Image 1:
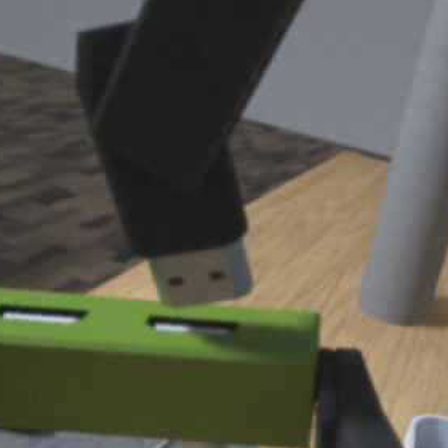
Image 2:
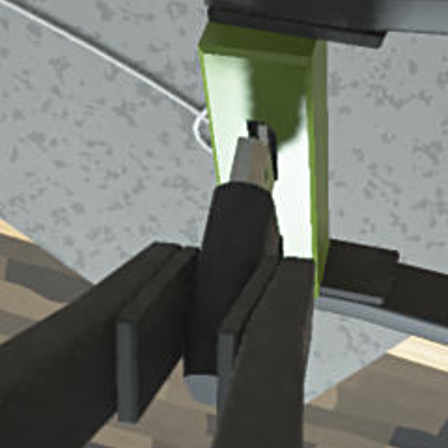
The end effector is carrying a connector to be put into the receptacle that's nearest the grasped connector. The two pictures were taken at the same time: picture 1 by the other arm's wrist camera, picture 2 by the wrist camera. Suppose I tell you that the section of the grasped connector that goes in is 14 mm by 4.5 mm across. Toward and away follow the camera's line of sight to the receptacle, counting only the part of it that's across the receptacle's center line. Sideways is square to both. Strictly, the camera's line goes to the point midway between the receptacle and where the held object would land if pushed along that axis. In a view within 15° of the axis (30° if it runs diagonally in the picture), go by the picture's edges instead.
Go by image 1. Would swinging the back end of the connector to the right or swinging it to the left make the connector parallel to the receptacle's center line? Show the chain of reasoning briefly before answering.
Leading end at (207, 298)
30 mm back along its center line: (147, 92)
If it were straight, that would be at (201, 89)
The difference has a component of 54.7 px to the left
At about 7.85 px/mm, that's 54.7 / 7.85 = 7.0 mm
Its back end leans asin(7.0 / 30) = 13° that way, so its leading end points to the right
Answer: right
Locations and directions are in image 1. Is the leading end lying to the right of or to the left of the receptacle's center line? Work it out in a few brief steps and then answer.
Leading end at (207, 298), receptacle at (191, 325)
Gap along the axis ≈ 4.9 mm
Pushed straight in, it lands at (207, 327)
Its miss has a component of 16.2 px to the right
Scale that way ≈ 6.61 px/mm
Offset = 16.2 / 6.61 = 2.5 mm
Answer: right
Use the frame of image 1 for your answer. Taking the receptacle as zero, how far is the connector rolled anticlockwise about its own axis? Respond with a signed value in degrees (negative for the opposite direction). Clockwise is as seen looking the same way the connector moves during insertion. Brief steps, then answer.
Across its leading end, its midline runs from (162, 304) to (252, 291)
Matched to the receptacle, that would run from (162, 304) to (252, 291)
So it's rolled about 0°
Answer: 0
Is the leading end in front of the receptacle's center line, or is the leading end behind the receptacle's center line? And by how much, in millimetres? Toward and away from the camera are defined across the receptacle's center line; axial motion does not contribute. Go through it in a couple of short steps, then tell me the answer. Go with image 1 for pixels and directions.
Image 1: leading end at (207, 298), receptacle at (191, 325)
Image 2: leading end at (258, 163), receptacle at (263, 155)
Let g be the gap along the axis, d the offset away from image 1's camera, and s the offset to the right in image 1
s ≈ 2.5 mm
In image 1 it looks 3.9 mm out along the axis: 0.89 g + 0.45 d - 0.01 s = 3.9
In image 2 it looks -0.4 mm across the axis (right is positive): -0.88 d - 0.48 s = -0.4
Solving: g = 4.9 mm, d = -0.9 mm
Answer: 0.9 mm in front
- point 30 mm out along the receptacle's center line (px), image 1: (184, 125)
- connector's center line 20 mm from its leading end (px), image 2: (236, 273)
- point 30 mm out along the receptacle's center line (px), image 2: (221, 293)
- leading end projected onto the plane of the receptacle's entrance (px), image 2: (264, 143)
